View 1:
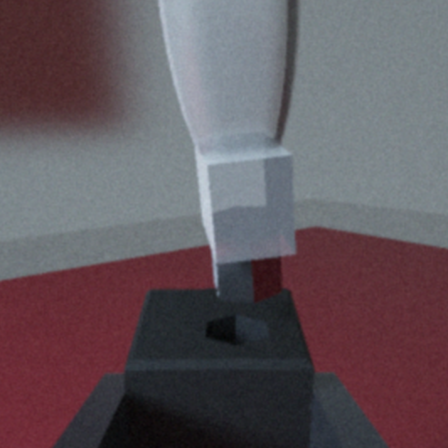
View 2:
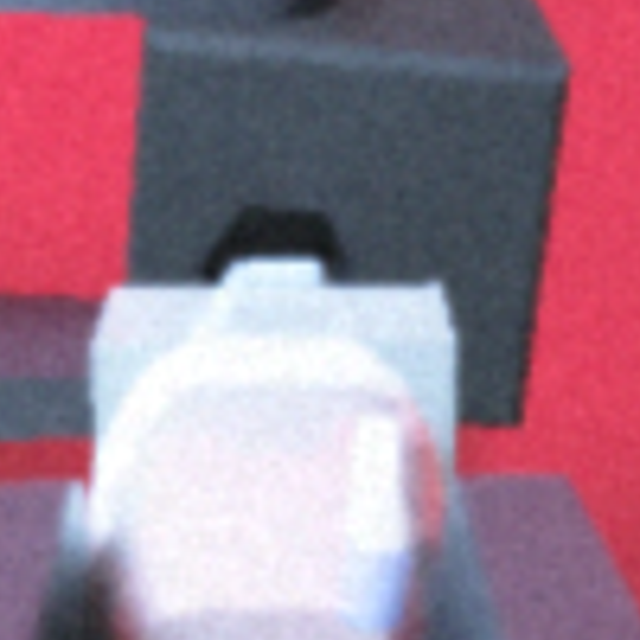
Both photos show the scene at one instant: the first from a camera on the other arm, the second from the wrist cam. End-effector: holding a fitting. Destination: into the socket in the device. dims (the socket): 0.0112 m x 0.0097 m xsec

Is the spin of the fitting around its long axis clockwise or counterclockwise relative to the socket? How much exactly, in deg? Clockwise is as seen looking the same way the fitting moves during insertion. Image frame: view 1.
6 degrees counterclockwise
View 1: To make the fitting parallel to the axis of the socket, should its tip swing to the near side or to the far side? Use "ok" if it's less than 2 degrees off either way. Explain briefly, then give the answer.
If it were straight, the fitting would be seen about 68° from end-on
It's seen about 67° from end-on
Its rear end leans 68 - 67 = 1° to the near side, so its tip points to the far side
=> ok
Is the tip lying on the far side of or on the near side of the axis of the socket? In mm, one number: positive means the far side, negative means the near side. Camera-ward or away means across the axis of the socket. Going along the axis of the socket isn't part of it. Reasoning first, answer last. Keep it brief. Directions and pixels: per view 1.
View 1: tip at [248, 290], socket at [236, 329]
View 2: tip at [277, 330], socket at [277, 274]
Let g be the gap along the axis, d the offset away from view 1's camera, and s the offset to the right in view 1
s ≈ 1.7 mm
In view 1 it looks 6.0 mm out along the axis: 0.9 g + 0.43 d = 6.0
In view 2 it looks -0.1 mm across the axis (right is positive): 0.99 d - 0.15 s = -0.1
Solving: g = 6.6 mm, d = 0.2 mm
=> 0.2
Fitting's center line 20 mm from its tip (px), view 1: [238, 157]
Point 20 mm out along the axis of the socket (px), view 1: [237, 203]
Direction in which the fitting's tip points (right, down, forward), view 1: [0.10, 0.90, 0.43]
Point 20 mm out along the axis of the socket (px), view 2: [279, 380]
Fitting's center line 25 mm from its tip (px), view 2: [273, 450]
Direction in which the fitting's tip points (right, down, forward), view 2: [0.04, -0.24, 0.97]
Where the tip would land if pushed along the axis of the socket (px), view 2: [277, 297]
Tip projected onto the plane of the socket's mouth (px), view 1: [247, 329]
